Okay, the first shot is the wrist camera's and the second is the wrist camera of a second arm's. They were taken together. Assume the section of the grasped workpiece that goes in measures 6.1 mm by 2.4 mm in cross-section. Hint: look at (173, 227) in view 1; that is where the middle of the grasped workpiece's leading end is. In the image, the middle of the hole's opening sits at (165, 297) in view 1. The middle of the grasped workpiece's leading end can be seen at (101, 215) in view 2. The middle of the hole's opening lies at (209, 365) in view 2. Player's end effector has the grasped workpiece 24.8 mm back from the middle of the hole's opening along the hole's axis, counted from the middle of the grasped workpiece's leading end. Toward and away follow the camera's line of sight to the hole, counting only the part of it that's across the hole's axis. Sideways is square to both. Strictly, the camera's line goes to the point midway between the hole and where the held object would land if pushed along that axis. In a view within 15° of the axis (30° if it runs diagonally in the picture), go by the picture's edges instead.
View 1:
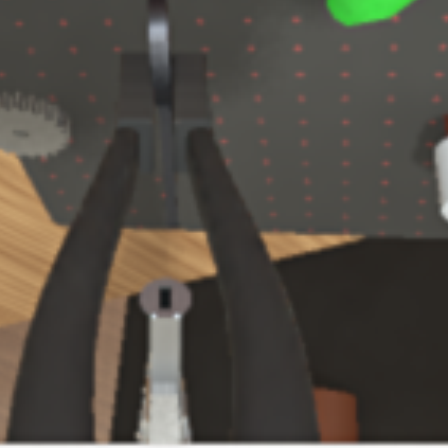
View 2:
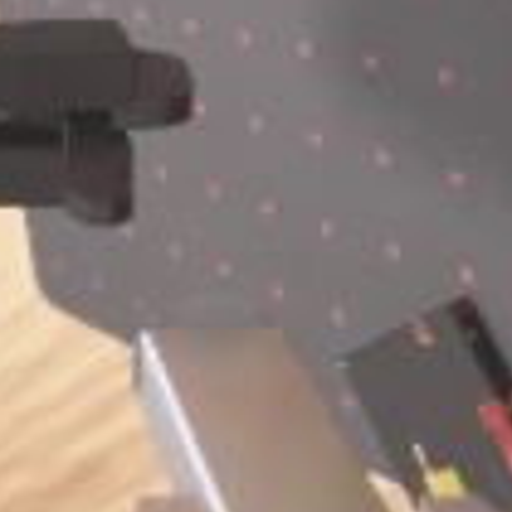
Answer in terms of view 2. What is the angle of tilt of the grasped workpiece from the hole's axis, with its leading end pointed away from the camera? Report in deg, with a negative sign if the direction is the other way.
-7

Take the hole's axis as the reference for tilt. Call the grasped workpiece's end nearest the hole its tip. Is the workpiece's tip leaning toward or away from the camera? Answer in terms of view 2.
It's leaning toward the camera.

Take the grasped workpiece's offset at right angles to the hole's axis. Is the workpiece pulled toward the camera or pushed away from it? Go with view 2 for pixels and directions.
pulled
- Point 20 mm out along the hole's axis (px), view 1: (165, 231)
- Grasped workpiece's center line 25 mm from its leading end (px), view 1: (166, 124)
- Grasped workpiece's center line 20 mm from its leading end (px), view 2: (95, 148)
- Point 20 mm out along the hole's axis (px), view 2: (155, 254)
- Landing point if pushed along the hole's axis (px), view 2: (158, 347)
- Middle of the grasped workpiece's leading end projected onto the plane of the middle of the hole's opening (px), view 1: (172, 311)

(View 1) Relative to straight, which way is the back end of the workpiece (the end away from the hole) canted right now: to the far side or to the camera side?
Far side

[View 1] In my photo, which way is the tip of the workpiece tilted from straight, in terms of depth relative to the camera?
Toward the camera
